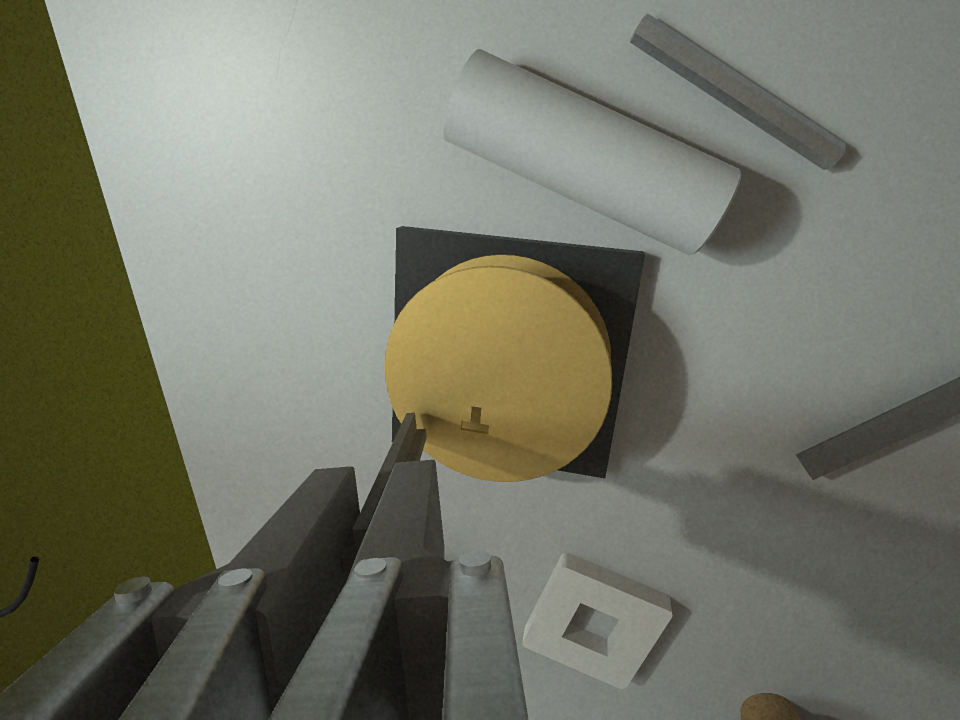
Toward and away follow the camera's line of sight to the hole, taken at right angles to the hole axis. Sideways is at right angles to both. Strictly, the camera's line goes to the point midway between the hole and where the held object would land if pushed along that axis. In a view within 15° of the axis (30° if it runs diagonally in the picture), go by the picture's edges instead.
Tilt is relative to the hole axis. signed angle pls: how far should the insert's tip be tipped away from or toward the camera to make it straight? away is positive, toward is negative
-14°
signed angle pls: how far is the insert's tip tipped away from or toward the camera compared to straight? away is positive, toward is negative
+14°
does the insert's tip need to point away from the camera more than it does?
no
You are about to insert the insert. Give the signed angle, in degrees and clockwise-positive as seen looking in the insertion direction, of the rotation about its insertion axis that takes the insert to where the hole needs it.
+10°
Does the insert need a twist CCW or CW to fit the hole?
It needs a 10° twist CW.
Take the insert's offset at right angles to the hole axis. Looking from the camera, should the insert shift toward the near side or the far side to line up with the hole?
Near side
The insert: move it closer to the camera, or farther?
Closer
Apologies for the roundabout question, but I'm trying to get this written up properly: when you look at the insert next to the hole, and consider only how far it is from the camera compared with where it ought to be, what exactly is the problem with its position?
It's too far from the camera
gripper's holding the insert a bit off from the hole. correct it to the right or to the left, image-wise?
to the right
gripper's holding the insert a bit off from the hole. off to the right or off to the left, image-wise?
to the left
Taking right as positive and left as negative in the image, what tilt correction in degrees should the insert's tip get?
5°
